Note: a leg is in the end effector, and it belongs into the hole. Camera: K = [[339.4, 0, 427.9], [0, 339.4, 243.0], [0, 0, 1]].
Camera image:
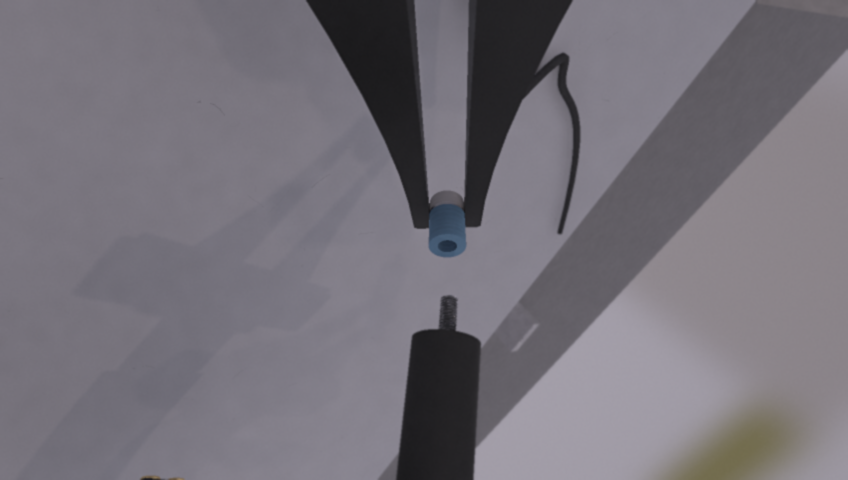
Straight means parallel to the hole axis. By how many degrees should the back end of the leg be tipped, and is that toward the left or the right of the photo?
5°, toward the right.
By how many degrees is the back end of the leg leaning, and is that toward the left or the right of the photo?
5°, toward the left.
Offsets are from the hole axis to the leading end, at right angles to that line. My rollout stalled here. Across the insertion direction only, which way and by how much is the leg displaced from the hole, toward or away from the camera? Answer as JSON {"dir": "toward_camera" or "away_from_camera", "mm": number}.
{"dir": "toward_camera", "mm": 1.1}
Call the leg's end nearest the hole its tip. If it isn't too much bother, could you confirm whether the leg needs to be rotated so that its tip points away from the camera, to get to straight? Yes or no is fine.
Yes
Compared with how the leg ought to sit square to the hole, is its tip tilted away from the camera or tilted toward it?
Toward it
